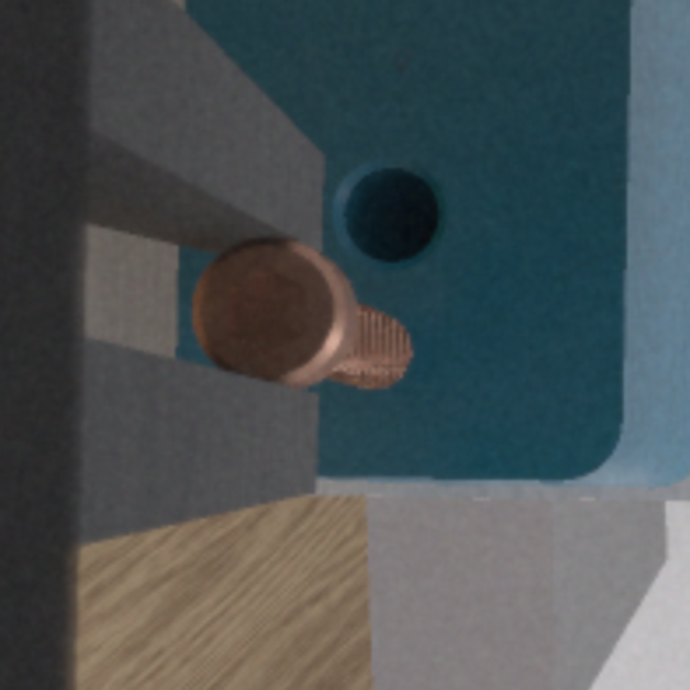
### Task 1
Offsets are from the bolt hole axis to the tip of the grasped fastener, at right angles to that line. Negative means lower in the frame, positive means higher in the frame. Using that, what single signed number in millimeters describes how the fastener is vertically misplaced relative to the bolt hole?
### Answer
-8.9 mm
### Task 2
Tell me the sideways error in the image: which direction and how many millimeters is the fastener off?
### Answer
Left, 0.6 mm
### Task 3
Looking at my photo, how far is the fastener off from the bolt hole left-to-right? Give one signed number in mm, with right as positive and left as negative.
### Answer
-0.6 mm
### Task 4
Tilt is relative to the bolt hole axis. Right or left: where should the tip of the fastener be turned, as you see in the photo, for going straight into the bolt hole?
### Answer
right
